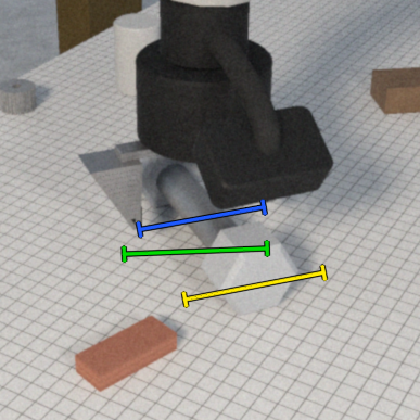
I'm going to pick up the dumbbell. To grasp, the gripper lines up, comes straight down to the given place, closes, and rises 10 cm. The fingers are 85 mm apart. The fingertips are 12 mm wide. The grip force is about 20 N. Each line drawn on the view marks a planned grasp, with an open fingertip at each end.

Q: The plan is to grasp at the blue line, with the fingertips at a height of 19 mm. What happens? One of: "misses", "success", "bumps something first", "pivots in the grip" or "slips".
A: success
